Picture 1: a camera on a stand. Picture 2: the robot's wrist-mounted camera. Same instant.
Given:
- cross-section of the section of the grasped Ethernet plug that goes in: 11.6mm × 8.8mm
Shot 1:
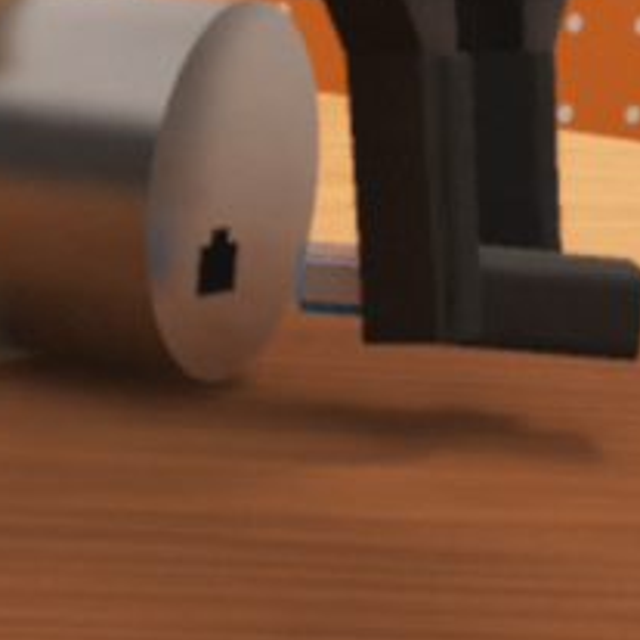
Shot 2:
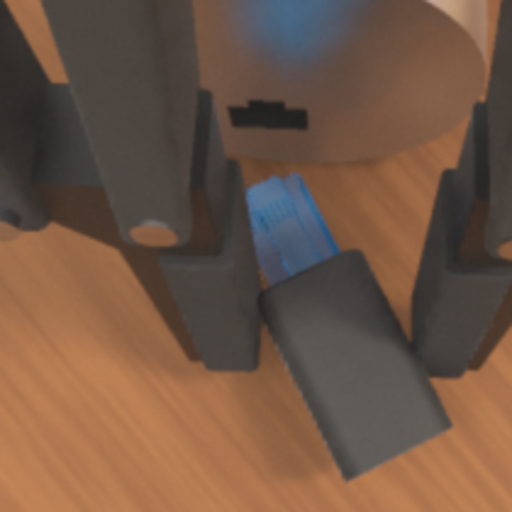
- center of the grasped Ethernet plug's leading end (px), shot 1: [298, 281]
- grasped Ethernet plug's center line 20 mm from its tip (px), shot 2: [323, 308]
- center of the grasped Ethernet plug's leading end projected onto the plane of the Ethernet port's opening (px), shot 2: [268, 118]
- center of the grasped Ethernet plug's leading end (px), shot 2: [264, 194]
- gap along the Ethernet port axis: 12.4 mm
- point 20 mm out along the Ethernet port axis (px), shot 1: [349, 288]
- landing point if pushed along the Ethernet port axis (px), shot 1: [217, 269]
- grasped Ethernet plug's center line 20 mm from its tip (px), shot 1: [445, 294]
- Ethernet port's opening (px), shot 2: [268, 118]
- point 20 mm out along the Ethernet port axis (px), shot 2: [262, 241]

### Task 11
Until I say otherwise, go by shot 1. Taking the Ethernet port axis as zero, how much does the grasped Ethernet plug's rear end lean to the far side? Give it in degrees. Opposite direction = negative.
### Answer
28.3
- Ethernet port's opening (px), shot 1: [217, 268]

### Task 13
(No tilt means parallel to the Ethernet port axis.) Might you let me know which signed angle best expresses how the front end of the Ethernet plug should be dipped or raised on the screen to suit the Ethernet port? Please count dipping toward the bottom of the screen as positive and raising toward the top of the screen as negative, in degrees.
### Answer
-3.7°

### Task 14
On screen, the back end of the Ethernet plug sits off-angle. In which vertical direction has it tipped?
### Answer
Up
